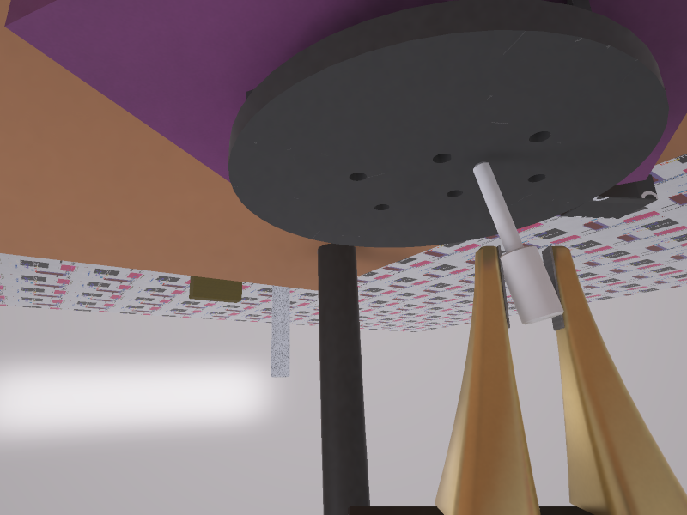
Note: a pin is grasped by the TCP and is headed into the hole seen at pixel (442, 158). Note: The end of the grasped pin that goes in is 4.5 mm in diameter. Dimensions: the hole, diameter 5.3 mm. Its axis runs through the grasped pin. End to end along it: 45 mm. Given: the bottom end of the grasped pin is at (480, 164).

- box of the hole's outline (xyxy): [432, 153, 451, 163]
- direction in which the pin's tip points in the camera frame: [-0.25, -0.92, 0.30]
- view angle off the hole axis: 61°
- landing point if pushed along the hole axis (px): (478, 156)
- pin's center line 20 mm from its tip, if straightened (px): (489, 232)
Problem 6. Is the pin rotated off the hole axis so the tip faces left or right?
left
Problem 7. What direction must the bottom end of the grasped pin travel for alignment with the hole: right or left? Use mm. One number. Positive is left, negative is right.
9.8
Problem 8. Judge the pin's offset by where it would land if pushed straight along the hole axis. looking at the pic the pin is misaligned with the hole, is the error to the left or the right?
to the right
